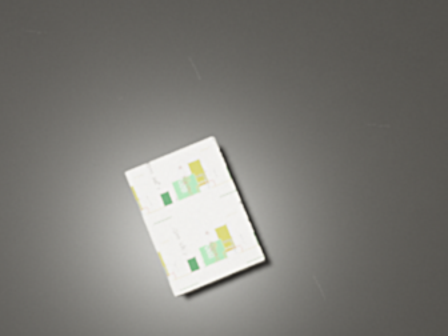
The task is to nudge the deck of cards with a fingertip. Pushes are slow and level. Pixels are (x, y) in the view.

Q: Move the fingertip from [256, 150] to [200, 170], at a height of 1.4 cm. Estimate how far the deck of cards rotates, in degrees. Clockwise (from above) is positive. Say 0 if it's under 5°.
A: -29
